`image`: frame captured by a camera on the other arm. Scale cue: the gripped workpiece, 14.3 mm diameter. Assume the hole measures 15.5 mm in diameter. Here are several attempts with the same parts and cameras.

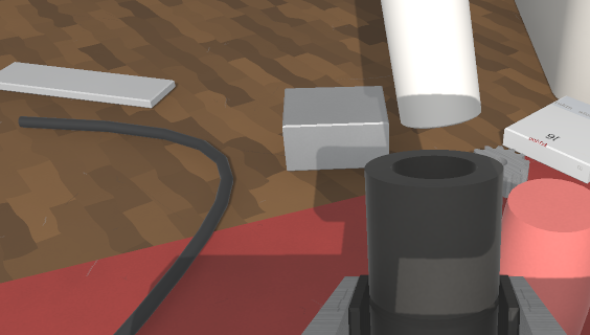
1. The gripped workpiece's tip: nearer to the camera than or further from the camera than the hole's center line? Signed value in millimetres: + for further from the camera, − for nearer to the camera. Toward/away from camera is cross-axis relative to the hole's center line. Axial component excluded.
1.0
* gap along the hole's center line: 8.5 mm

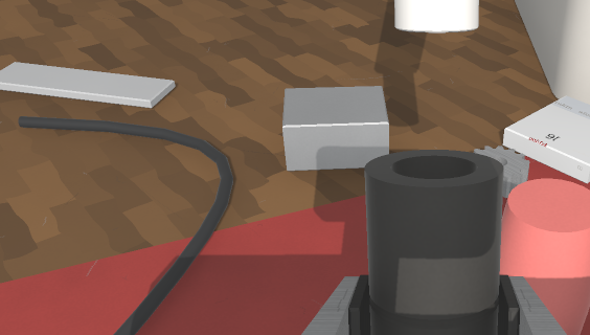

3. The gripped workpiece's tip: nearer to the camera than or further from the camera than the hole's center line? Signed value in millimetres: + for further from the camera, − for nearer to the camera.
4.2
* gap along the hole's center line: 23.1 mm

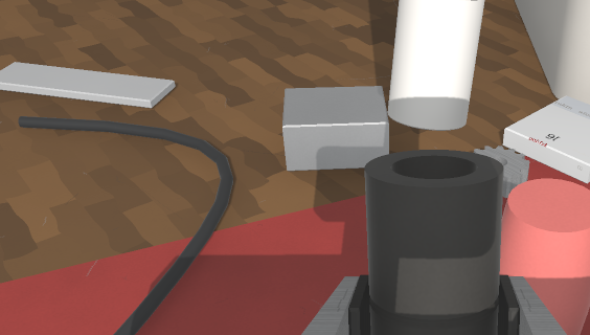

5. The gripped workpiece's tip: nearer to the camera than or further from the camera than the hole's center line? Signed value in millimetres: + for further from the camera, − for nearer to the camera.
4.8
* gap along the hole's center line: 7.5 mm

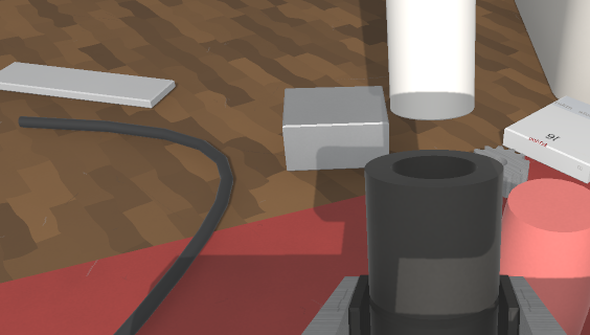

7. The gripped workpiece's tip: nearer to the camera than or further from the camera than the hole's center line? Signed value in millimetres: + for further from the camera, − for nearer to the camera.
-1.9
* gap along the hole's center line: 10.5 mm

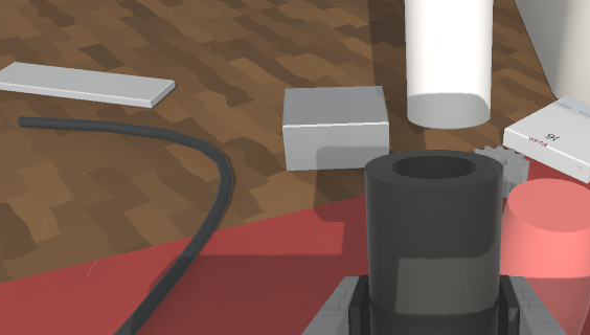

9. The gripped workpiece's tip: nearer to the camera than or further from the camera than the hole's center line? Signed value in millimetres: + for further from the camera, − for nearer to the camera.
-0.3
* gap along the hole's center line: 8.7 mm

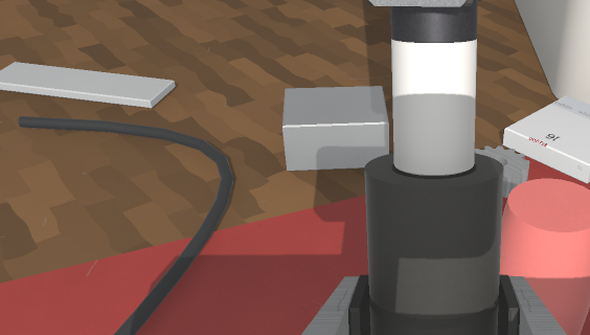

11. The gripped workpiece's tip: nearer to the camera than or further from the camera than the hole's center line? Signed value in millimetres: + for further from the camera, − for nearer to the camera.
0.0
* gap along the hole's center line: 0.1 mm

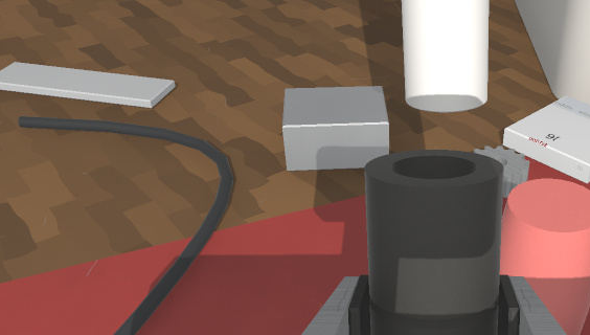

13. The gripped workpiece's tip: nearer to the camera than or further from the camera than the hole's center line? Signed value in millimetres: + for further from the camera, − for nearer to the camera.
1.6
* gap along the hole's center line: 11.4 mm
